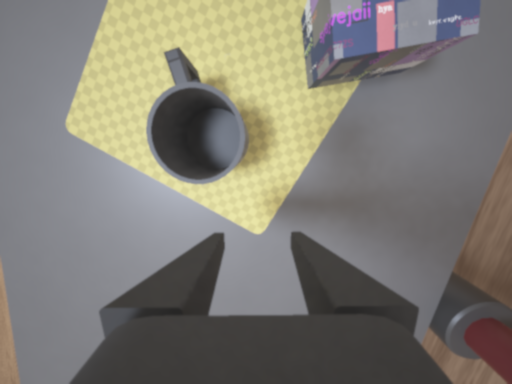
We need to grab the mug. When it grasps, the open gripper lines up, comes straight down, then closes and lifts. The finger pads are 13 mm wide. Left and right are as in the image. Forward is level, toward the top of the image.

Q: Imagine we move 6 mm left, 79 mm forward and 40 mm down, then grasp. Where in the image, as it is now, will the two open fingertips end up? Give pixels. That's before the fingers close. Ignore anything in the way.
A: [221, 127] and [278, 126]

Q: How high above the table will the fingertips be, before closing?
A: 59 mm

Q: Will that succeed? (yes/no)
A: yes
